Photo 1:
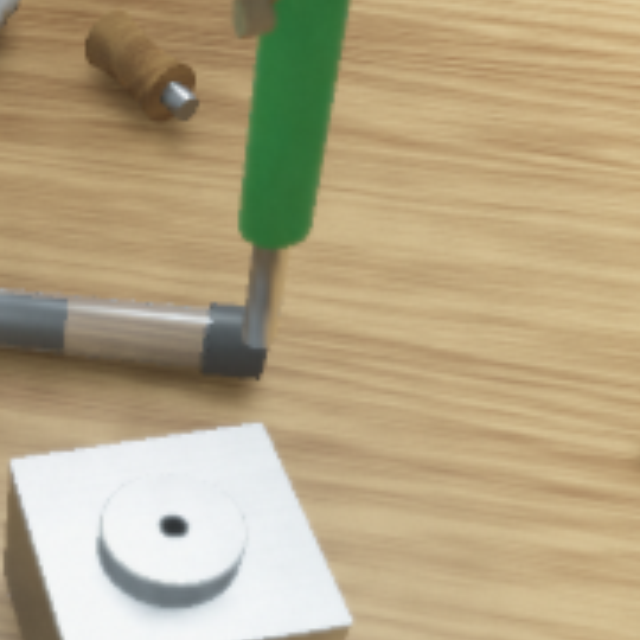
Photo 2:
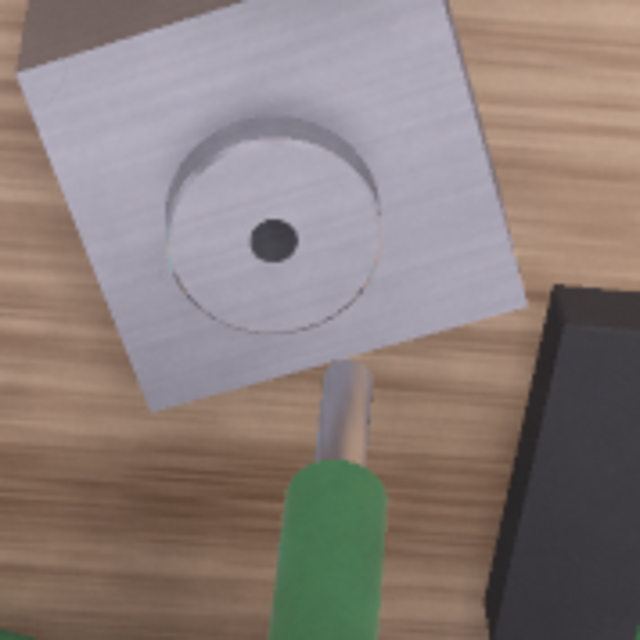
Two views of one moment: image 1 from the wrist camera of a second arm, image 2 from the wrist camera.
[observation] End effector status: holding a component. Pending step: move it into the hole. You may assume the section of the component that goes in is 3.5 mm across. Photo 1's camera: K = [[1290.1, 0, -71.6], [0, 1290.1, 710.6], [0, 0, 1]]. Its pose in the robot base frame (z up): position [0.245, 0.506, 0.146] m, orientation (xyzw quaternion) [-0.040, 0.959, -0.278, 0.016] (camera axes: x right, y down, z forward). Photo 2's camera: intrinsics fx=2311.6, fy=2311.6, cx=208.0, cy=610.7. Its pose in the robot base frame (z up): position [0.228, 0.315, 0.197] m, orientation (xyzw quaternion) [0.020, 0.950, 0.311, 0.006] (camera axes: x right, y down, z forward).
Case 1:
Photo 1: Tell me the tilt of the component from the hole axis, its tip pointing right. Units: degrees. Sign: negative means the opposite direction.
5.1
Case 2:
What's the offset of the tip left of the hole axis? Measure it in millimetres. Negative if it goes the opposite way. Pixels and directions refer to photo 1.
-4.1
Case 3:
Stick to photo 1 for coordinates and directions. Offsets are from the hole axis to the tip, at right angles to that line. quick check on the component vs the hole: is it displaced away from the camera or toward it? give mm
away from the camera, 3.7 mm
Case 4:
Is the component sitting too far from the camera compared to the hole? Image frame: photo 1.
Yes
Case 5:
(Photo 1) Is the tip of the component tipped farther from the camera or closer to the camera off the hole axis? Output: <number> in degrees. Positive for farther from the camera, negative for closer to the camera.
4.9
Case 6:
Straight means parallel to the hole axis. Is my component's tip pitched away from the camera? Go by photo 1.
Yes.
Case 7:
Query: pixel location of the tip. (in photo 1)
[259, 336]
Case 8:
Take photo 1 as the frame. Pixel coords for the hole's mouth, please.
[173, 526]
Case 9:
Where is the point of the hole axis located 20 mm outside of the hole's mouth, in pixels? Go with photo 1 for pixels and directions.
[202, 403]
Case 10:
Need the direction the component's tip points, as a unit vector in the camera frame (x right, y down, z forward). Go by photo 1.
[0.12, 0.48, 0.87]
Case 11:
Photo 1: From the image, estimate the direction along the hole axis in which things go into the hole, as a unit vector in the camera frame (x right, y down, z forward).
[0.01, 0.54, 0.84]
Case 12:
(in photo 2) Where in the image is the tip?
[348, 379]
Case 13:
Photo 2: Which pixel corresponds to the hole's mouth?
[273, 241]
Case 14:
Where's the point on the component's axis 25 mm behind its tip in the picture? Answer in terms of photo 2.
[326, 603]
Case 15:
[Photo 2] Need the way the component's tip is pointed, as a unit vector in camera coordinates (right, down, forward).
[0.10, -0.64, 0.76]
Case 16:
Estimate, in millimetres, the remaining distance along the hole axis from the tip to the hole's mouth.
27.0 mm
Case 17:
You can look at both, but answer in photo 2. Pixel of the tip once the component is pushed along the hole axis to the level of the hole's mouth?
[331, 208]
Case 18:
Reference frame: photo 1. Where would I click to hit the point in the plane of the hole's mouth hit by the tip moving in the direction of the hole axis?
[212, 511]
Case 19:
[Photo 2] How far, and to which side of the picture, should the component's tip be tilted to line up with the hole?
6.2° to the left
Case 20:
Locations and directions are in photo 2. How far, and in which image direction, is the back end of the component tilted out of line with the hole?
6.2° to the left
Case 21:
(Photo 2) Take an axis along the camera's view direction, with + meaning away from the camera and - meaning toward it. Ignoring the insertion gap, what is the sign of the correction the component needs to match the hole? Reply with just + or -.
+
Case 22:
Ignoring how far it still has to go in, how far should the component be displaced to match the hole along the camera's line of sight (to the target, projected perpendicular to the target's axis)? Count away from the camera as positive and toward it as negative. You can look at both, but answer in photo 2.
+2.5 mm
